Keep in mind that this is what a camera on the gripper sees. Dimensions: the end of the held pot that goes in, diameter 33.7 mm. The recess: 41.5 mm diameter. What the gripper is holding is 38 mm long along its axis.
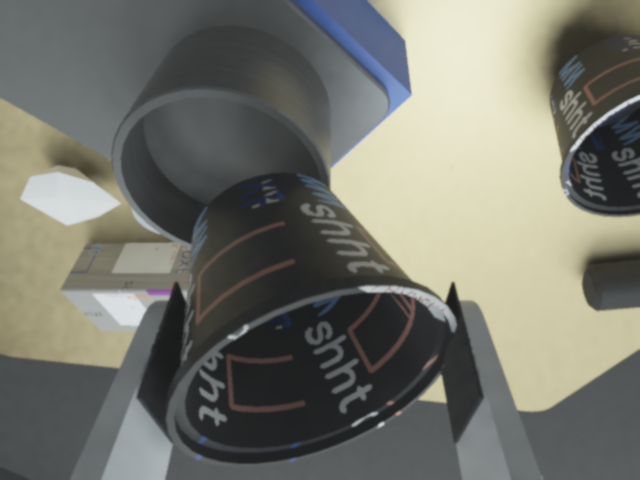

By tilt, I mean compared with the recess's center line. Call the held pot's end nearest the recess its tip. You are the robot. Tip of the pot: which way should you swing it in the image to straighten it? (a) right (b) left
a
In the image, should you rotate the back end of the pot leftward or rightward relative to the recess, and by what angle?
Leftward, 17°
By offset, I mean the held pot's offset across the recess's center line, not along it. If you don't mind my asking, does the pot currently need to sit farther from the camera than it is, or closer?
closer
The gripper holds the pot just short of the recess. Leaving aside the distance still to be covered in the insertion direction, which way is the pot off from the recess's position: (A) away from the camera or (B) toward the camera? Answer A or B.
A
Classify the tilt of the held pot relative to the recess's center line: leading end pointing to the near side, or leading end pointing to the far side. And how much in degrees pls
Far side, 9°
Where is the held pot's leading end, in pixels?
[272, 238]
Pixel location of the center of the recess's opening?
[224, 188]
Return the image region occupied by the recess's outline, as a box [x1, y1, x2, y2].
[120, 97, 321, 253]
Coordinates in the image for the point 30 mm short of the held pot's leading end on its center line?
[311, 351]
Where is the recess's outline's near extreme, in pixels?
[236, 101]
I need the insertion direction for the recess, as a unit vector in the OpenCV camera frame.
[0.00, -0.71, 0.70]
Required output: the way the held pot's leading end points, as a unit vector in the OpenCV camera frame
[-0.32, -0.63, 0.71]
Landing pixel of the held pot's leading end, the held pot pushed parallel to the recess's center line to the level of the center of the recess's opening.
[274, 221]
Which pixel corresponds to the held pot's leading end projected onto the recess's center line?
[219, 205]
